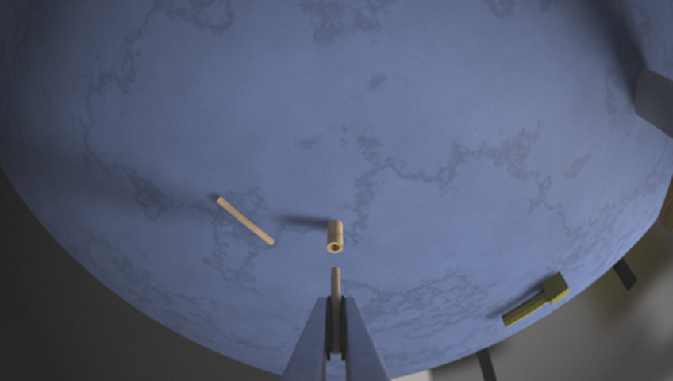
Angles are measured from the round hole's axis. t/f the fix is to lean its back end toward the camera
false
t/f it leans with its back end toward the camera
true
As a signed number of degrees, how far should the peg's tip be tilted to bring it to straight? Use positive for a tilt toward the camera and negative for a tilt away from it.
+2°
